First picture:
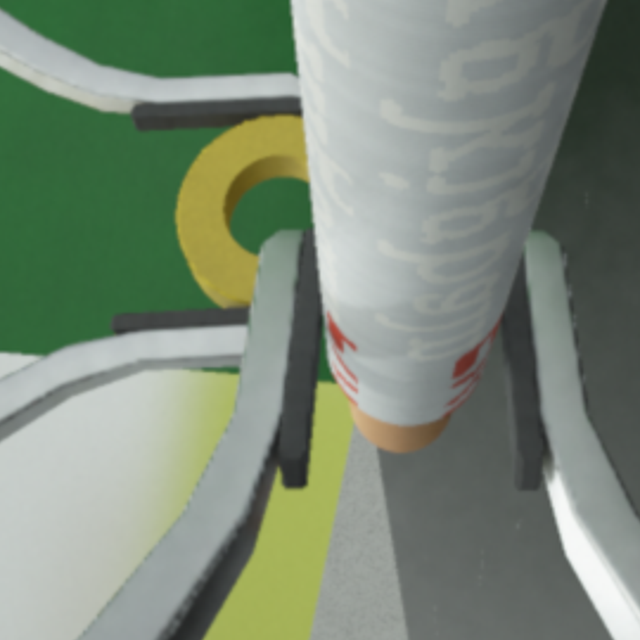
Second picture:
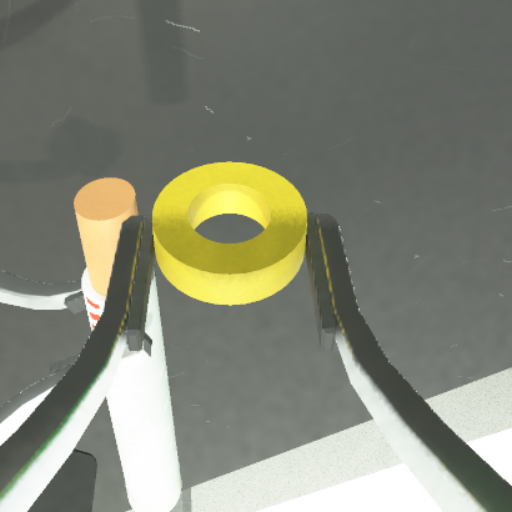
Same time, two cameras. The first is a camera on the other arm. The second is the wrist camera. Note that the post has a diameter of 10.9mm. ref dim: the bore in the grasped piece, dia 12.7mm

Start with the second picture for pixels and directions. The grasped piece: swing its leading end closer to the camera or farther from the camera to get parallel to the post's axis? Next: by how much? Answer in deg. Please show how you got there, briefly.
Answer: If it were straight, the grasped piece would be seen about 42° from end-on
It's seen about 43° from end-on
Its rear end leans 43 - 42 = 1° farther from the camera, so its leading end points closer to the camera
Answer: 1° farther

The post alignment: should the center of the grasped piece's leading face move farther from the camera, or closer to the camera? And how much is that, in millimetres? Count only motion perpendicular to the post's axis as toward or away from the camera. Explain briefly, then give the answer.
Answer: The second picture: leading end at (229, 242), post at (104, 198)
The first picture: leading end at (277, 205), post at (401, 395)
Let g be the gap along the axis, d the offset away from the second picture's camera, and s the offset to the right in the second picture
s ≈ 19.9 mm
In the second picture it looks -10.8 mm out along the axis: 0.74 g + 0.67 d - 0.08 s = -10.8
In the first picture it looks -16.8 mm across the axis (right is positive): 1.0 d = -16.8
Solving: g = 2.8 mm, d = -16.8 mm
Answer: 16.8 mm farther

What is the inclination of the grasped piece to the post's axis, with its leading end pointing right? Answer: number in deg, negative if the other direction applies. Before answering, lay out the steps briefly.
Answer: Leading end at (229, 242)
10 mm back along its center line: (229, 194)
If it were straight, that would be at (228, 194)
The difference has a component of 0.9 px right
At about 6.69 px/mm, that's 0.9 / 6.69 = 0.1 mm
Its rear end leans asin(0.1 / 10) = 1° that way, so its leading end points left
Answer: -1
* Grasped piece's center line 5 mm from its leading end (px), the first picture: (281, 220)
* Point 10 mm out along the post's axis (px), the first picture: (399, 417)
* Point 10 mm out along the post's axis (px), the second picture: (97, 154)
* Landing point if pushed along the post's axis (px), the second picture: (230, 254)
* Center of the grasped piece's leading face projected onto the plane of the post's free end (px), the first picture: (276, 196)
